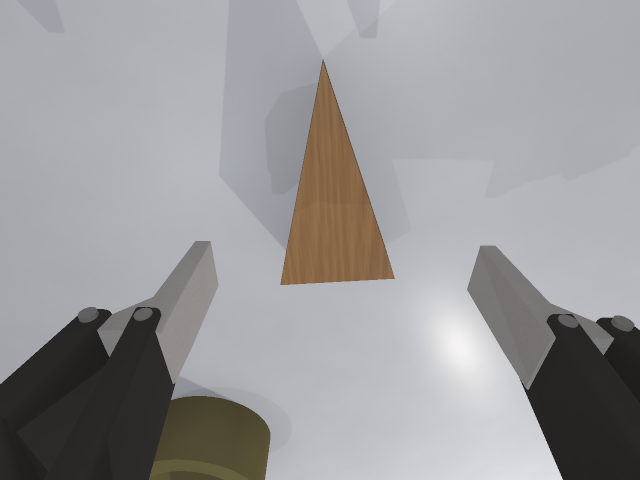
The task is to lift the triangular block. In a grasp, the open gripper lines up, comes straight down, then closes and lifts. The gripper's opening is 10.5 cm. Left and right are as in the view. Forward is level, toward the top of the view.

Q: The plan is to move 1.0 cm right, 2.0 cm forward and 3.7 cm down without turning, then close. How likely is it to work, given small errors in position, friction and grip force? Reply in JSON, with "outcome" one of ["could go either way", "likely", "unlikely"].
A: {"outcome": "likely"}

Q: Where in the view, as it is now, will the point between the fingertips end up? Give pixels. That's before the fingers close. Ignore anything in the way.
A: (362, 186)

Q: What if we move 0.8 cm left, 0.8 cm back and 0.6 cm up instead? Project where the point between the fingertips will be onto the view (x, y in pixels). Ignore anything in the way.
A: (323, 292)

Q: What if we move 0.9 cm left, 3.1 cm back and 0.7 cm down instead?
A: (321, 310)

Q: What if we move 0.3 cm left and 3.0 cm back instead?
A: (335, 321)

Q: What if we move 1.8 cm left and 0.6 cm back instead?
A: (301, 278)

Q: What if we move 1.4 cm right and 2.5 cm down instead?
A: (370, 235)

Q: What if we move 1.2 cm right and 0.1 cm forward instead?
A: (372, 265)

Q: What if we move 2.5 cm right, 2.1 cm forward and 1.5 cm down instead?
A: (404, 203)

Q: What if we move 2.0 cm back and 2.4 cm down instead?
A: (340, 271)
